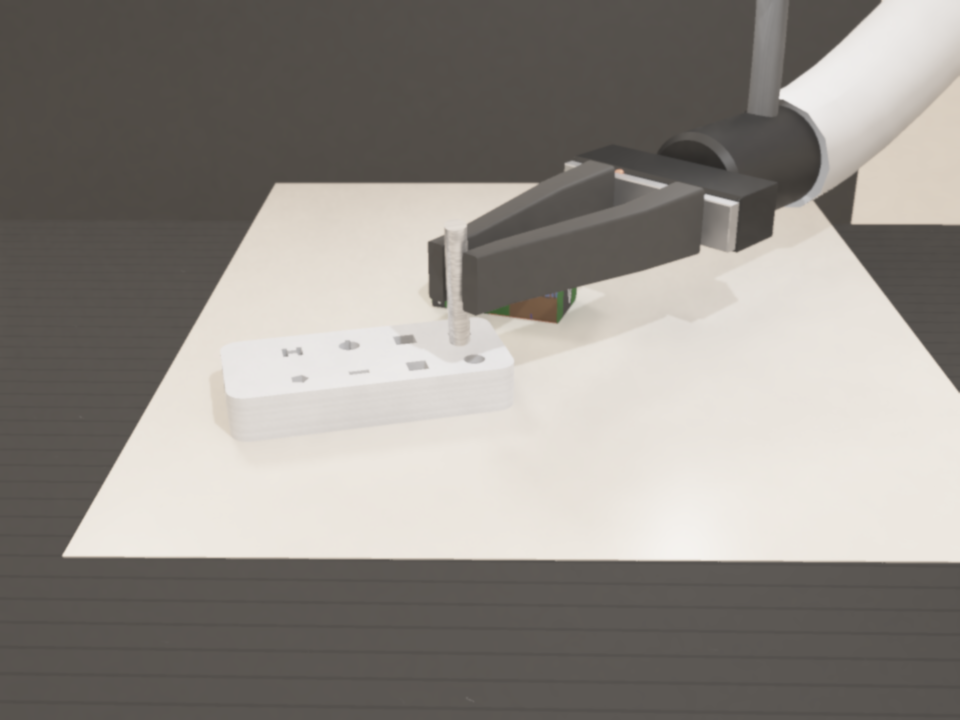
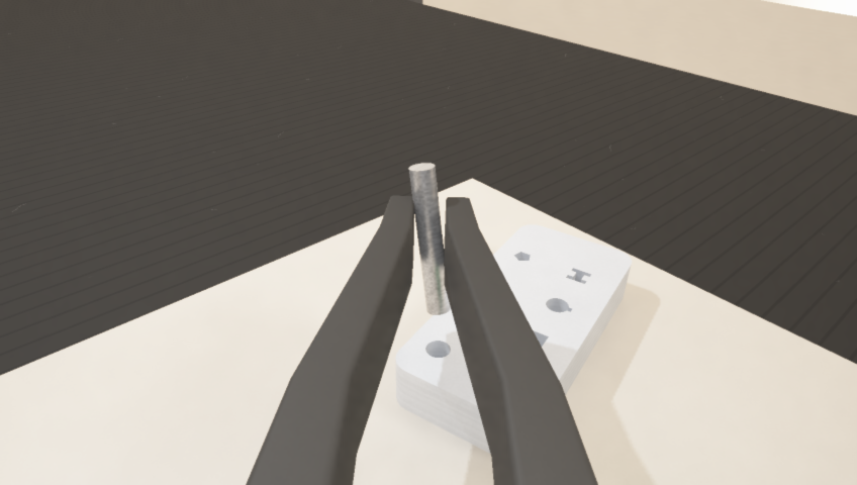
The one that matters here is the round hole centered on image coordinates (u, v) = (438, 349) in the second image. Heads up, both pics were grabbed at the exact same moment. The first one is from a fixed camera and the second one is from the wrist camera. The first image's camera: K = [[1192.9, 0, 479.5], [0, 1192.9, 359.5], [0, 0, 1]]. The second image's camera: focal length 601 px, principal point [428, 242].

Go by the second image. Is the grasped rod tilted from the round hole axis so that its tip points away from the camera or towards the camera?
towards
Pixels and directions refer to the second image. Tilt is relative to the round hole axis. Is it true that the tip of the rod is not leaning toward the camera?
No
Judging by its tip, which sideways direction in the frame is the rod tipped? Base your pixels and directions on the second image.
Right
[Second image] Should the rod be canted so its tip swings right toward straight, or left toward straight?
Left
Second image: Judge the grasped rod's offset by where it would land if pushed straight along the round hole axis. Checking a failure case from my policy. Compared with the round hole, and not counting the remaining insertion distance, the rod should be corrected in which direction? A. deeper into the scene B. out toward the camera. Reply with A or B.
B
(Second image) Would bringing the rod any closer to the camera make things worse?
No
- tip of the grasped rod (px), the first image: [459, 340]
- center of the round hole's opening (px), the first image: [474, 359]
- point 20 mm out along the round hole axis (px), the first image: [473, 311]
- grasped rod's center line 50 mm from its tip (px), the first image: [455, 226]
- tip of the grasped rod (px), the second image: [438, 309]
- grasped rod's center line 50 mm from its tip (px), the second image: [422, 168]
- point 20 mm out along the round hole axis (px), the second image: [439, 302]
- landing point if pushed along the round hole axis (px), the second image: [437, 333]
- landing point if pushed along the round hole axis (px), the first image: [460, 365]
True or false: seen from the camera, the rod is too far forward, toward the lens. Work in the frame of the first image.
True
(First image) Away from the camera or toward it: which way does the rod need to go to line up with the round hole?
away
